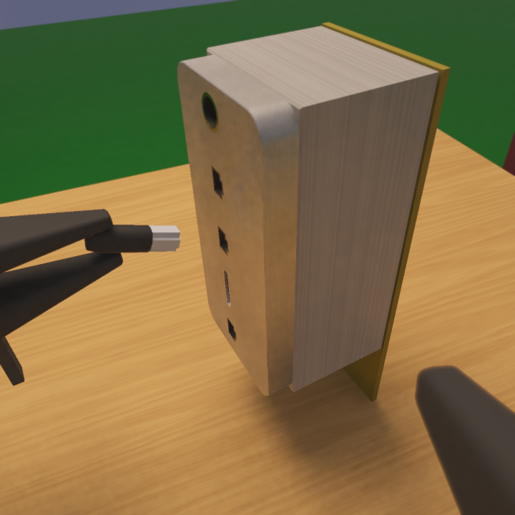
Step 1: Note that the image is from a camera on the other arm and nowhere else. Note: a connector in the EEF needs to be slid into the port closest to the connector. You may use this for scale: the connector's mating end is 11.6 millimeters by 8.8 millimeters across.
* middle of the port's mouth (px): (222, 240)
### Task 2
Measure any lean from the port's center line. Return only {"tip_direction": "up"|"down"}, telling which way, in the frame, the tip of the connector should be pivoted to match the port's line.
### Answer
{"tip_direction": "up"}
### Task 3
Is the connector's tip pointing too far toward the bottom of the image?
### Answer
Yes
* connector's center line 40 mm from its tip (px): (97, 238)
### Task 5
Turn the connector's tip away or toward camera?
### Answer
toward
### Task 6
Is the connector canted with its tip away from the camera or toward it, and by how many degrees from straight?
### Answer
Tip away from the camera, 12°
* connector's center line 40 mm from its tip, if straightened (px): (100, 264)
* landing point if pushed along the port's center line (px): (217, 224)
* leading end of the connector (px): (176, 238)
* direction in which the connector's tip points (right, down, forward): [0.84, -0.02, 0.54]
